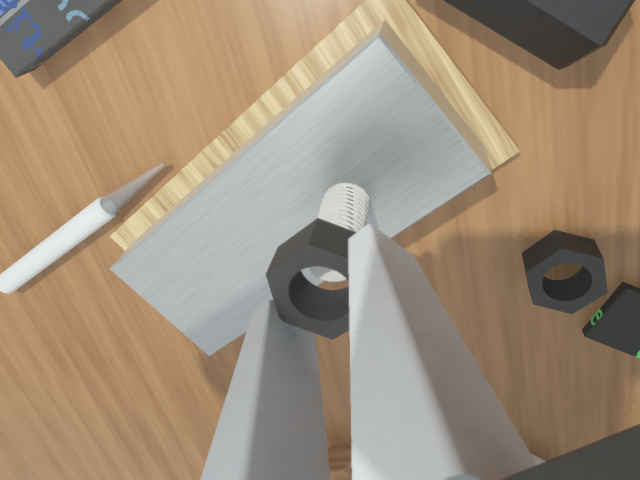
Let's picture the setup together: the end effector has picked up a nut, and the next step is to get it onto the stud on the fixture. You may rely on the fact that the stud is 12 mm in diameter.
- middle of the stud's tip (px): (330, 260)
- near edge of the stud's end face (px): (337, 237)
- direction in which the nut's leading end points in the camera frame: [0.17, -0.51, 0.84]
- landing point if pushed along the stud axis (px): (330, 260)
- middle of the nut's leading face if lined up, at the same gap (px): (329, 264)
